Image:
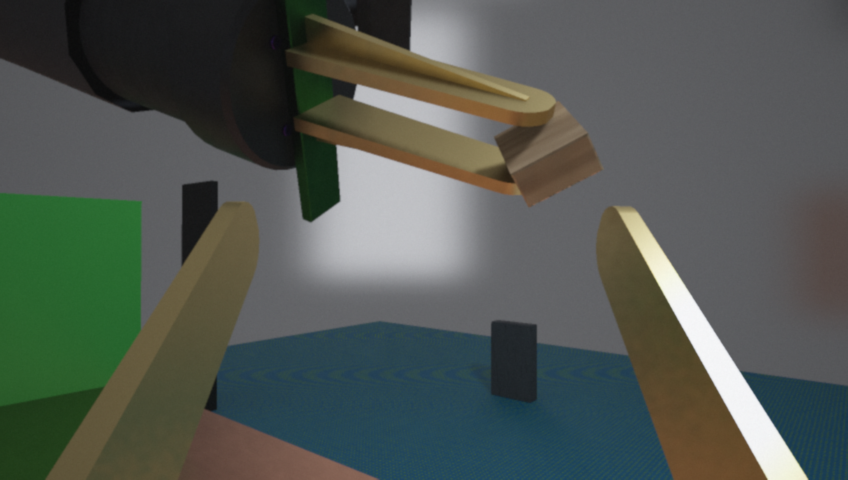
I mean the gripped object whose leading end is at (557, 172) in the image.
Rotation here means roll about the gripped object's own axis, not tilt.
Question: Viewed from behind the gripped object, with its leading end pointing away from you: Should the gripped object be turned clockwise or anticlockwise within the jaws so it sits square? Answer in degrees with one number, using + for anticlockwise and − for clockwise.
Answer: 31.9
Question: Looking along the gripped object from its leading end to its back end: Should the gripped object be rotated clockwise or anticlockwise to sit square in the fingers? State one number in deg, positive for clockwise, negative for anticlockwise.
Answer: 31.9
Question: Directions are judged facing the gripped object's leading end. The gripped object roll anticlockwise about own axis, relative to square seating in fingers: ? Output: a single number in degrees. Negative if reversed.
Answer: 31.9
